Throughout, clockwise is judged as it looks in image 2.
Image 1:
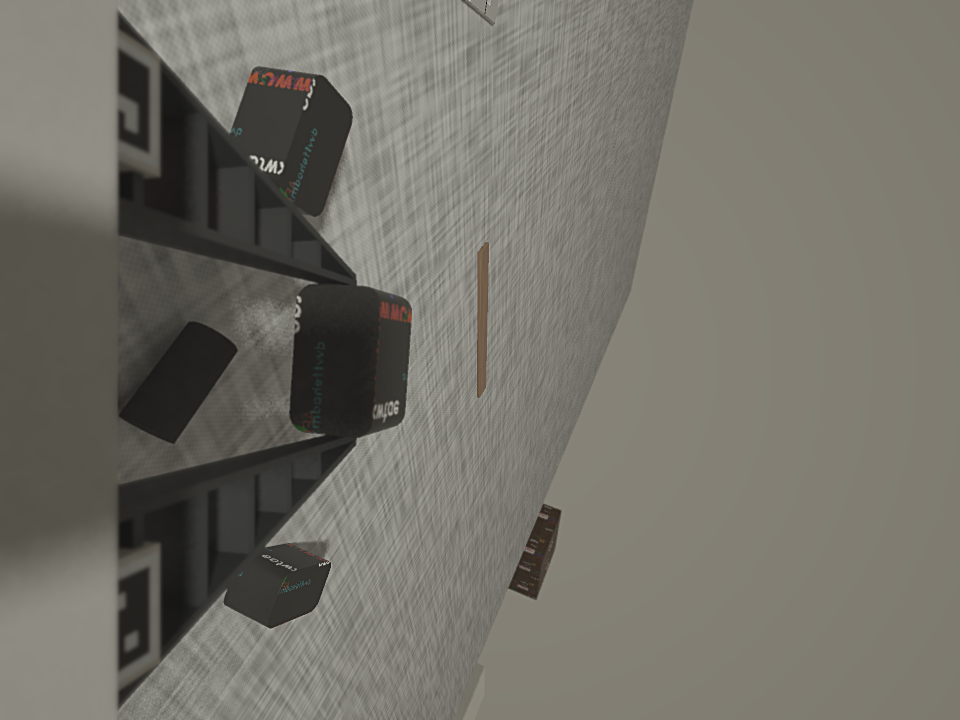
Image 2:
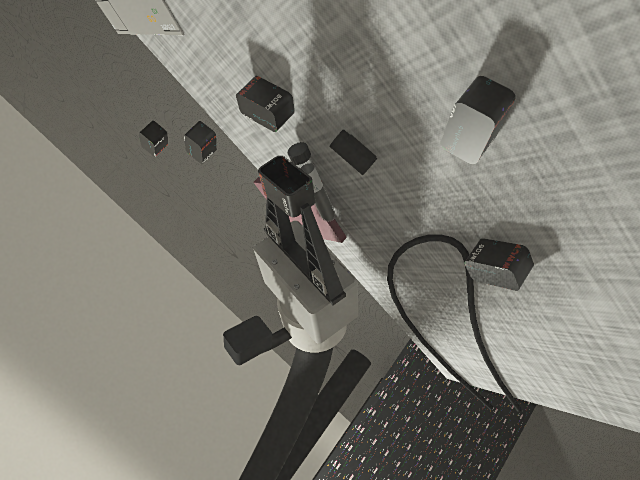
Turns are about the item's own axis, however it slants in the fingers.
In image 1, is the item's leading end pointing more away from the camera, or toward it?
away
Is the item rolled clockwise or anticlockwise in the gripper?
anticlockwise
